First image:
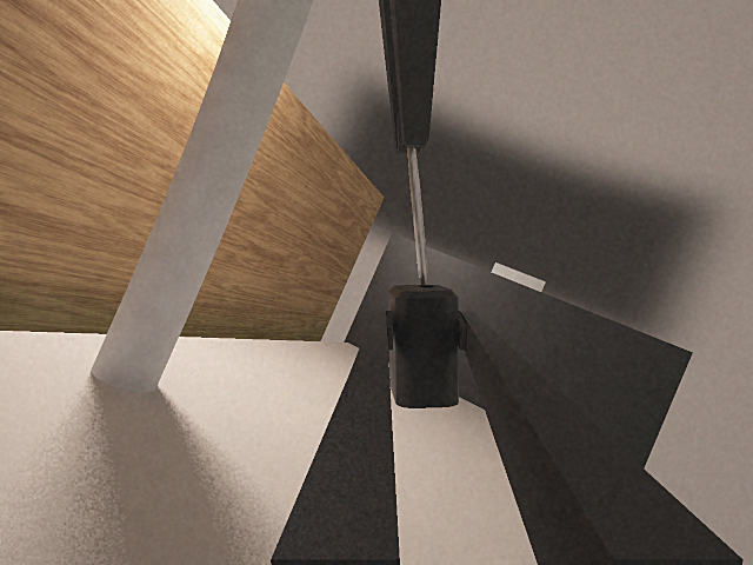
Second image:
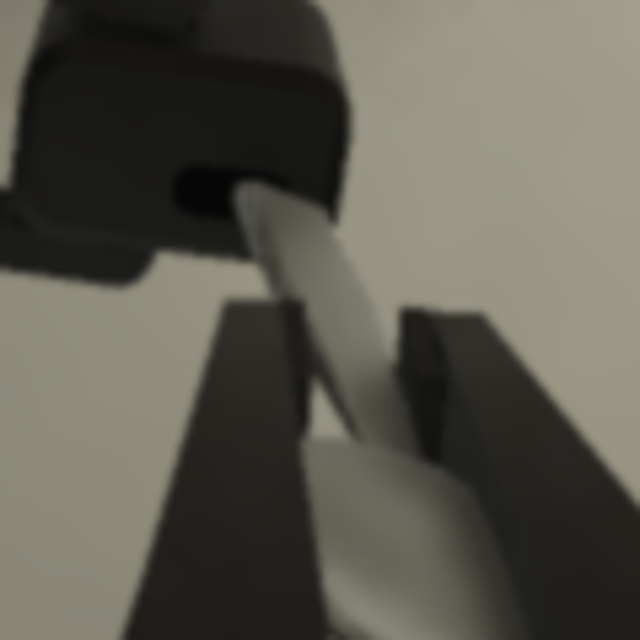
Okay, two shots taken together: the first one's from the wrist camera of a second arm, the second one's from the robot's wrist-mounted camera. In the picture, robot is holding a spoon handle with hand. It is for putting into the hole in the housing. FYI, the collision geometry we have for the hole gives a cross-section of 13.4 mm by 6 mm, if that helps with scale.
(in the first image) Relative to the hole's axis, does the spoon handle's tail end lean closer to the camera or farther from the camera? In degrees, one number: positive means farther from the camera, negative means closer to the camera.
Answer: 3
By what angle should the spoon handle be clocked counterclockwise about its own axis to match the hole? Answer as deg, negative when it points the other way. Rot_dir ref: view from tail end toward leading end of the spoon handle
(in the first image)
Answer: 15
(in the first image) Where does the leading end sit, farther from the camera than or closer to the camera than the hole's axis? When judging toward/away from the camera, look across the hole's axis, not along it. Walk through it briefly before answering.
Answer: The first image: leading end at x=424, y=284, hole at x=426, y=286
The second image: leading end at x=277, y=200, hole at x=232, y=194
Let g be the gap along the axis, d the offset away from the first image's camera, and s the offset to the right in the first image
s ≈ -0.9 mm
In the first image it looks 0.7 mm out along the axis: 1.0 g + 0.07 d = 0.7
In the second image it looks 4.9 mm across the axis (right is positive): 0.94 d - 0.34 s = 4.9
Solving: g = 0.4 mm, d = 4.9 mm
Final answer: Farther
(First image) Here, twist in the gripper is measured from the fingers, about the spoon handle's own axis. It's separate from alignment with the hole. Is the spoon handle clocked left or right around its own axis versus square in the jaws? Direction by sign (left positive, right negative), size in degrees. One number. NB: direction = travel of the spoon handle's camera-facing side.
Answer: 19
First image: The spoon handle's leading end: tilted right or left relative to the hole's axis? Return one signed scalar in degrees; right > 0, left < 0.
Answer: 5
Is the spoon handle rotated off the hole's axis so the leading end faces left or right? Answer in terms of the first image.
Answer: Right
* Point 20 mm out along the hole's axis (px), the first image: x=426, y=235
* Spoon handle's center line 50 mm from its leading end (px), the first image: x=412, y=162
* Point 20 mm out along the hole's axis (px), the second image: x=235, y=254
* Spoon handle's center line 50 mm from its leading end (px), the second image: x=337, y=335
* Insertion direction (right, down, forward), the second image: [0.03, -0.26, 0.97]
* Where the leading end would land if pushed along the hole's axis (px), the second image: x=277, y=199
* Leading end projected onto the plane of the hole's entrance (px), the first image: x=424, y=285
